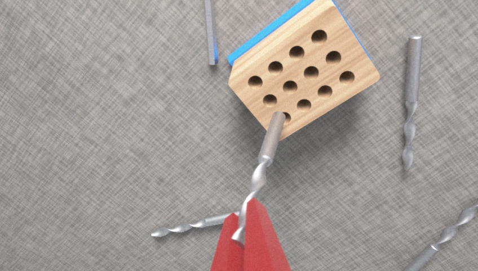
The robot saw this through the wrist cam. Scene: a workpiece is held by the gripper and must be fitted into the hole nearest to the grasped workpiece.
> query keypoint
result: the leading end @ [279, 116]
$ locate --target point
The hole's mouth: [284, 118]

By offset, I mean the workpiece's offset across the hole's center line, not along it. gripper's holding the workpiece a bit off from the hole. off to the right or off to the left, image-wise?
to the left
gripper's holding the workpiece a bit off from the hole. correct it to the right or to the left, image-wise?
to the right
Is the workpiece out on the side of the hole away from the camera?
No
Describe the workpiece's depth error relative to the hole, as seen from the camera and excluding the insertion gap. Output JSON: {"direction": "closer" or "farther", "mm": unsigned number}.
{"direction": "closer", "mm": 3.4}
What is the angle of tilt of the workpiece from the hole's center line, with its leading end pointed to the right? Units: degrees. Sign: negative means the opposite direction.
12
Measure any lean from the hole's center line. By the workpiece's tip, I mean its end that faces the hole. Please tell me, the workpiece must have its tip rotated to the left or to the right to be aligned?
To the left.
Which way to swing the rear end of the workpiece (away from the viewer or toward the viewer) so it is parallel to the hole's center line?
toward
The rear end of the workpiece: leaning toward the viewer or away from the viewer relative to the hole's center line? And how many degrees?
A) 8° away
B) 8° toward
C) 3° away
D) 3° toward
A
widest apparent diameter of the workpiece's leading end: 11 px
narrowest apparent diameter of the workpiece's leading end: 9 px
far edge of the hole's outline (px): [284, 124]
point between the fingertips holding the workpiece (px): [244, 210]
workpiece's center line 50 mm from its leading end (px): [261, 172]
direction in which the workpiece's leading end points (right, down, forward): [0.26, -0.61, 0.75]
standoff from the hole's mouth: 3.4 mm
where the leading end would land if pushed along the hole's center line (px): [279, 113]
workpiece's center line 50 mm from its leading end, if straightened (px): [280, 162]
